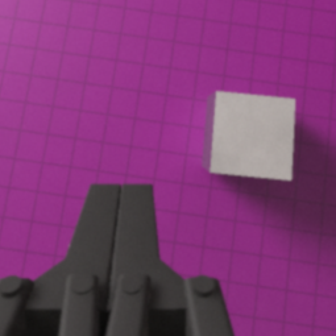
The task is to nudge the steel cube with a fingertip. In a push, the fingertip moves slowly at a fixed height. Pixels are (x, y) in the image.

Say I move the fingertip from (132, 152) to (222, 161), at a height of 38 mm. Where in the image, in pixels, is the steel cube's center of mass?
(245, 134)

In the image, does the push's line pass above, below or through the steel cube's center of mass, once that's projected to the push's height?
Below it

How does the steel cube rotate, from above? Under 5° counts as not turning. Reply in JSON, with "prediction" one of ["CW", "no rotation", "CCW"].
{"prediction": "CCW"}
